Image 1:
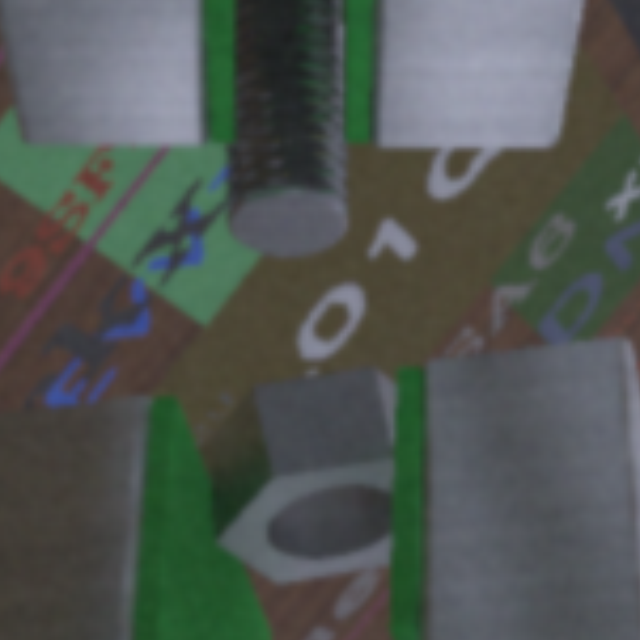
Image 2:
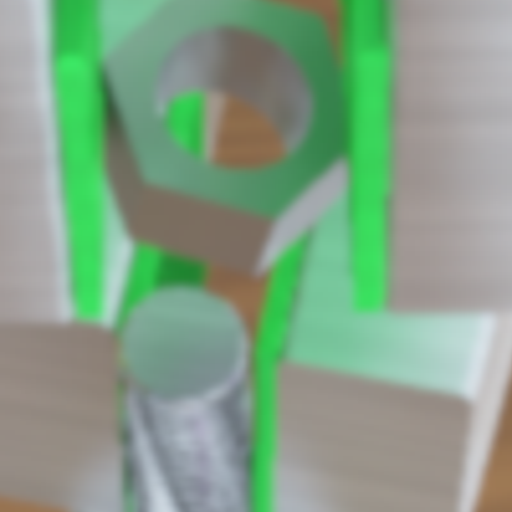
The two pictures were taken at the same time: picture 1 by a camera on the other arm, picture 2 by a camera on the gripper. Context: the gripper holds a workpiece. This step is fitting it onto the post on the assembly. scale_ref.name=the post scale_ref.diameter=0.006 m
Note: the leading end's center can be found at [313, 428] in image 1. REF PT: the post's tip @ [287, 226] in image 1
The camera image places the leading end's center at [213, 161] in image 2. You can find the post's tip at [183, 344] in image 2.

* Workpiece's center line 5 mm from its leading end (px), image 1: [334, 520]
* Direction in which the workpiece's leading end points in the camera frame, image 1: [-0.20, -0.92, 0.32]
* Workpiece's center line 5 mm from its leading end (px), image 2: [233, 98]
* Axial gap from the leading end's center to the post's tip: 12.4 mm
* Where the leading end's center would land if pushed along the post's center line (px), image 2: [219, 302]
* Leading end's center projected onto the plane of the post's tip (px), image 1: [311, 198]
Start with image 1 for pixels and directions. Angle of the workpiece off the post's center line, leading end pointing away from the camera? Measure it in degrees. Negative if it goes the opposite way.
3
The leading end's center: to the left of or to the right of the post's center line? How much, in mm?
Right, 1.2 mm
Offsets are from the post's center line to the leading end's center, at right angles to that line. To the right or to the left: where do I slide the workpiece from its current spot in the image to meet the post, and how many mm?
To the left, 1.2 mm
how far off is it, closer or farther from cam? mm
closer, 2.4 mm
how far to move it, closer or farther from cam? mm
farther, 2.4 mm
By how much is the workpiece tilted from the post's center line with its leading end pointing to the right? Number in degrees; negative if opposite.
-10
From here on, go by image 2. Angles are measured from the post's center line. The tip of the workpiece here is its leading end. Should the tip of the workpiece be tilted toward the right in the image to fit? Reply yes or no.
yes
